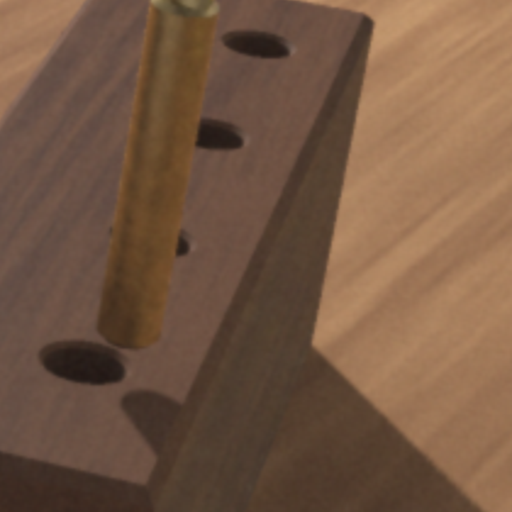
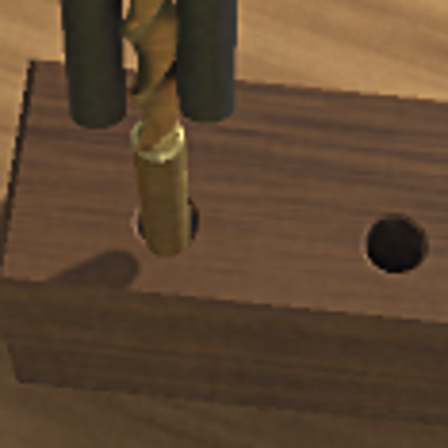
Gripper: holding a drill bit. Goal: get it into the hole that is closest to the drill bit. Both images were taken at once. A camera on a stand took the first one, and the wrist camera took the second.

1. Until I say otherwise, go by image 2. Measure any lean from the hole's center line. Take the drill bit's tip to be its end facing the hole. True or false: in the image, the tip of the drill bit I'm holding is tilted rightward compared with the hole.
True
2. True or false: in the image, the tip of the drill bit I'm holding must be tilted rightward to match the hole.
False
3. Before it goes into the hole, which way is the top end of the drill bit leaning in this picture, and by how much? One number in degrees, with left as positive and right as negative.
1.8°
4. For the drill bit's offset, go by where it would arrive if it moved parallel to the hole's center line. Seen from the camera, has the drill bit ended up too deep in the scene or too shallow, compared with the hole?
Too shallow
